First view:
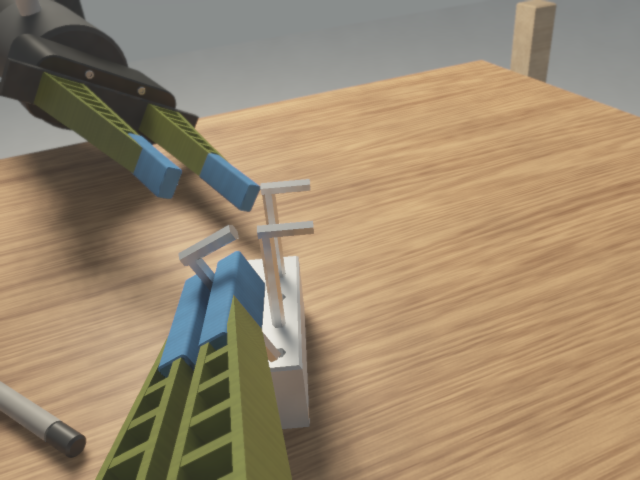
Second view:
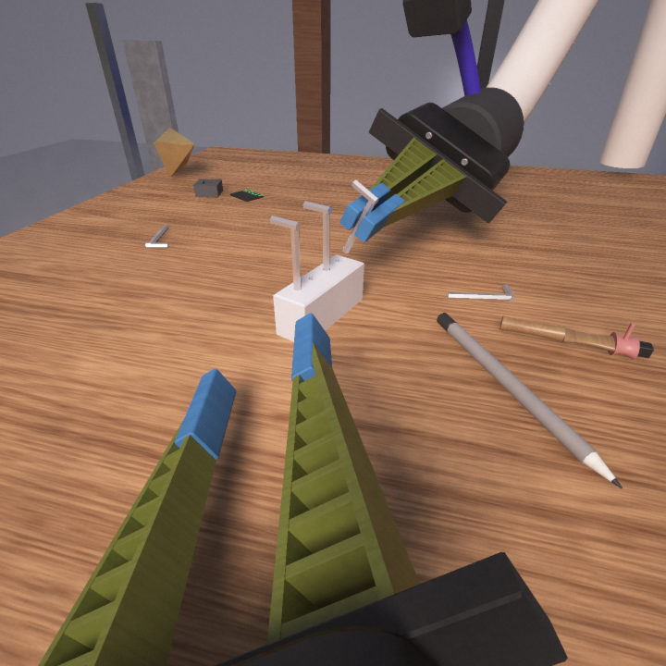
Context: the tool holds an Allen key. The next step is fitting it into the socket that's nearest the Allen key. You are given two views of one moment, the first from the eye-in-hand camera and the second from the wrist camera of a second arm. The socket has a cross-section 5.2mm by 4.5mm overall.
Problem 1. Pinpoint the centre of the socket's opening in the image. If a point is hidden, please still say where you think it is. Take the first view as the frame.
[278, 353]
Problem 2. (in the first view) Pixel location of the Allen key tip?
[275, 357]
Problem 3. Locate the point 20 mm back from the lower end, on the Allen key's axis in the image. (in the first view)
[238, 313]
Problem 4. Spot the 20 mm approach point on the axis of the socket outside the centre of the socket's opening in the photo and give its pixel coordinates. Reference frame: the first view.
[271, 305]
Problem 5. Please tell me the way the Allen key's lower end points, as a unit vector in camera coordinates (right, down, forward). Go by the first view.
[0.52, 0.75, 0.41]
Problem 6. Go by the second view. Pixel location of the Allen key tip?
[345, 251]
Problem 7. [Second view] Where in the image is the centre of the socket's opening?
[339, 260]
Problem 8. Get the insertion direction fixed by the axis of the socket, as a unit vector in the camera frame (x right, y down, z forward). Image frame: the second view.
[-0.01, 0.82, 0.57]
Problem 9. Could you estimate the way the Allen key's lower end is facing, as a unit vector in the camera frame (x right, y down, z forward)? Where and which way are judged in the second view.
[-0.34, 0.55, 0.76]
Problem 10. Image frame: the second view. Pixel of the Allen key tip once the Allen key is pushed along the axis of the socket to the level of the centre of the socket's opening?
[345, 257]
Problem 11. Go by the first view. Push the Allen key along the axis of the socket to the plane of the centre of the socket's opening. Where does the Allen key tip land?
[276, 367]
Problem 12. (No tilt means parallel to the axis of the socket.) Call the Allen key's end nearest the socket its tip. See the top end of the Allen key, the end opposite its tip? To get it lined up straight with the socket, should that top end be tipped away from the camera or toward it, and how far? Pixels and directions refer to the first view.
Toward the camera, 8 degrees.
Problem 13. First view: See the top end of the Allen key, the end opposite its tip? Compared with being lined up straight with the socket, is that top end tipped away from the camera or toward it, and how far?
Away from the camera, 8 degrees.
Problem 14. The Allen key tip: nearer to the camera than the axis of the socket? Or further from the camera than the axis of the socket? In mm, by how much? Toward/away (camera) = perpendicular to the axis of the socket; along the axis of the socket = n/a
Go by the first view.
6 mm nearer
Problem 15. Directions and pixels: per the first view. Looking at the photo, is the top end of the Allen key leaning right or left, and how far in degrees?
Left, 26°
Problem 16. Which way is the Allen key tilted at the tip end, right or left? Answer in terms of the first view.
Right
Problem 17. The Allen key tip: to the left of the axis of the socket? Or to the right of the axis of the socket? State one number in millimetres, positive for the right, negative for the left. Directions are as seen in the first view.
-1
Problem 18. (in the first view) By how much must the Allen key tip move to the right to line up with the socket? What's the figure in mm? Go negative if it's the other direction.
1
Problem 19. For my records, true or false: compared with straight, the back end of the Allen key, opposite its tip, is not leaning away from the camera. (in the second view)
True
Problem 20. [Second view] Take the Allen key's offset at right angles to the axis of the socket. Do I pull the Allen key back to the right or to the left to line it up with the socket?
left
